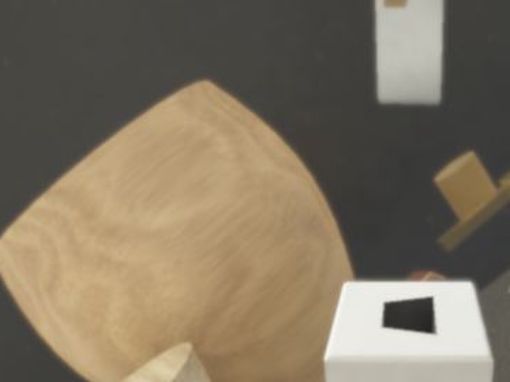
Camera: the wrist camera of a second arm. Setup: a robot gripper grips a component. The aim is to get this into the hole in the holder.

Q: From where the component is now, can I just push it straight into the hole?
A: Yes. It's lined up and straight, so slide it straight in.

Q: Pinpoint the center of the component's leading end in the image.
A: (408, 99)

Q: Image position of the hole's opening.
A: (408, 314)

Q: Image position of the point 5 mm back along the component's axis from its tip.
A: (408, 32)

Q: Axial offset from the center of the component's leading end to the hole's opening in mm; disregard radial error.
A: 20.1 mm

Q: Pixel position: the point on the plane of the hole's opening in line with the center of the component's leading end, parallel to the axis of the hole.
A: (408, 314)
